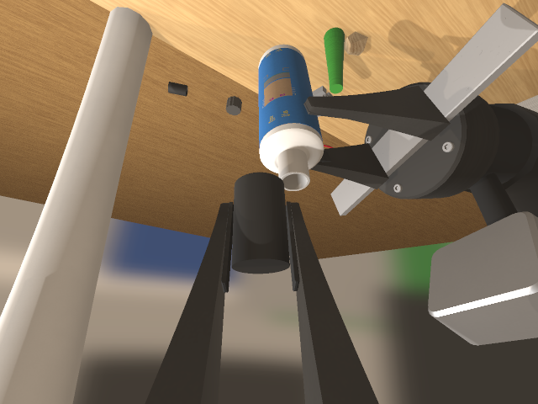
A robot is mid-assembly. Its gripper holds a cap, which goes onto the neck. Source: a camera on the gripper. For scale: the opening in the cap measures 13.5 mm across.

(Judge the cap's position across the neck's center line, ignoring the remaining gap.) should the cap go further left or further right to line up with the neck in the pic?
further right
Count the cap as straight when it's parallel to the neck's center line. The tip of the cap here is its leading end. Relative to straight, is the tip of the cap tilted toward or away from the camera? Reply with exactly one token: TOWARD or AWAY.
TOWARD
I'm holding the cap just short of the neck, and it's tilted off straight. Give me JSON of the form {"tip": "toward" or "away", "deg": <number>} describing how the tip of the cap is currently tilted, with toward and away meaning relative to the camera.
{"tip": "toward", "deg": 7}
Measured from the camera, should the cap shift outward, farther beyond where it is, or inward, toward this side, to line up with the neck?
Outward
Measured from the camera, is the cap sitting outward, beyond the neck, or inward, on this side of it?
Inward
